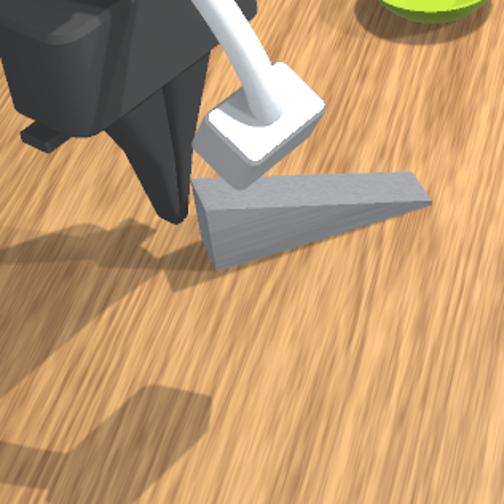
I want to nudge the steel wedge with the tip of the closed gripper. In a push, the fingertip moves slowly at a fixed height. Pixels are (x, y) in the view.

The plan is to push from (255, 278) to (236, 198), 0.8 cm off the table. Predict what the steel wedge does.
It slides, and turns clockwise by about 45° (seen from above).
